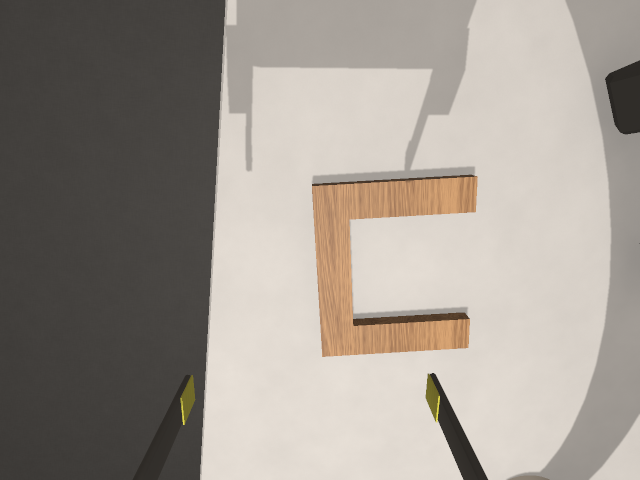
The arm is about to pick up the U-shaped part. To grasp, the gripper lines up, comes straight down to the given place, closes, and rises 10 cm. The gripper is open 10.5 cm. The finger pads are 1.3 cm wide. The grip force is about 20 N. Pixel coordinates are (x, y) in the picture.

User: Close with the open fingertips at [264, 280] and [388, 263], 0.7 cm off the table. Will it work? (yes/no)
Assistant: yes
